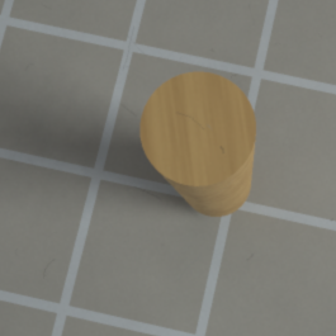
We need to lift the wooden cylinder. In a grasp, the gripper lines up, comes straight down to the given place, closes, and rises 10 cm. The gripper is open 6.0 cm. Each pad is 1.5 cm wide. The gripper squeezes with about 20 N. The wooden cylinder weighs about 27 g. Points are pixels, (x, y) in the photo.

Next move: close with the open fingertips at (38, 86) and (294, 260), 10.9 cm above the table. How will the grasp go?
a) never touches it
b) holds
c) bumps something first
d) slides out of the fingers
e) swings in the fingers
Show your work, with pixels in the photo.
Way in: clear.
Between the pads: nothing. They close 0.7 cm short of it.
Answer: a
